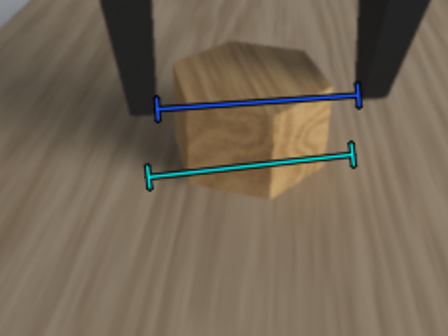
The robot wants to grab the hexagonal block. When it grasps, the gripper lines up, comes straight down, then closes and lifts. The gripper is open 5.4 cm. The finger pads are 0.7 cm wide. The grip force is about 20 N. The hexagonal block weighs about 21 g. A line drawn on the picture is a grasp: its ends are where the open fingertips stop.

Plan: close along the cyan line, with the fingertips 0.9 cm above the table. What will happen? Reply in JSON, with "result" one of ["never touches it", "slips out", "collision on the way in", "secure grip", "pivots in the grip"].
{"result": "slips out"}
